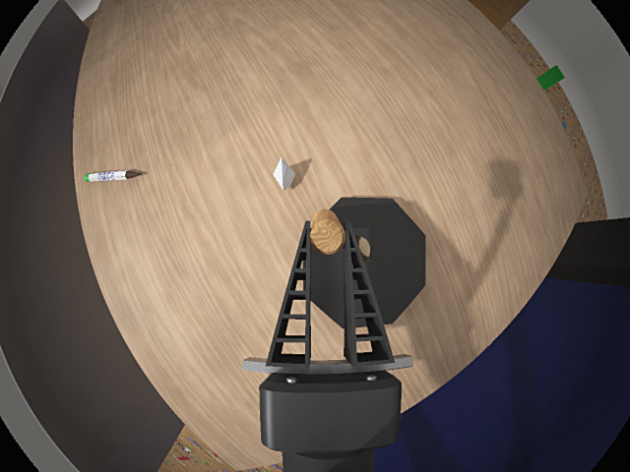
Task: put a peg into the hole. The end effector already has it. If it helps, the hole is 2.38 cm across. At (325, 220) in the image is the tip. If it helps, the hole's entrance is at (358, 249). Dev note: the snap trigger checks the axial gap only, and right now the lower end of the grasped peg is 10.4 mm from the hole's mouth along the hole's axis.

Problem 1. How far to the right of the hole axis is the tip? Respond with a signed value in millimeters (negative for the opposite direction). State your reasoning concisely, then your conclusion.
Tip at (325, 220), hole at (358, 249)
Gap along the axis ≈ 10.4 mm
Pushed straight in, it lands at (323, 222)
Its miss has a component of 35.3 px to the left
Scale that way ≈ 1.16 px/mm
Offset = 35.3 / 1.16 = 30.4 mm
Answer: -30.4
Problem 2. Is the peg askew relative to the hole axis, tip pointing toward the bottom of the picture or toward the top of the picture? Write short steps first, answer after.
Tip at (325, 220)
50 mm back along its center line: (327, 233)
If it were straight, that would be at (335, 211)
The difference has a component of 21.8 px toward the bottom of the picture
At about 1.74 px/mm, that's 21.8 / 1.74 = 12.5 mm
Its back end leans asin(12.5 / 50) = 14° that way, so its tip points toward the top of the picture
Answer: Up
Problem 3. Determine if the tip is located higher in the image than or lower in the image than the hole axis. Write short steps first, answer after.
Tip at (325, 220), hole at (358, 249)
Gap along the axis ≈ 10.4 mm
Pushed straight in, it lands at (323, 222)
Its miss has a component of 27.8 px toward the top of the picture
Scale that way ≈ 1.18 px/mm
Offset = 27.8 / 1.18 = 23.6 mm
Answer: Higher
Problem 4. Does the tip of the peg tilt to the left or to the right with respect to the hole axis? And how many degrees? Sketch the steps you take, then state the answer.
Tip at (325, 220)
50 mm back along its center line: (327, 233)
If it were straight, that would be at (335, 211)
The difference has a component of 8.1 px to the left
At about 1.72 px/mm, that's 8.1 / 1.72 = 4.7 mm
Its back end leans asin(4.7 / 50) = 5° that way, so its tip points to the right
Answer: Right, 5°
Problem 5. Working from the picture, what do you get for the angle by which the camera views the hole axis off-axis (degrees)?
16°
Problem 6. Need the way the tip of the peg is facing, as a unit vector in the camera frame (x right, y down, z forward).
[0.02, -0.22, 0.98]
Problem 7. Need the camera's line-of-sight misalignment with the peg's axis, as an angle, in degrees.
9°
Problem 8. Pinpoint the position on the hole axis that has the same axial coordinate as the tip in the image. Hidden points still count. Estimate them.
(362, 250)
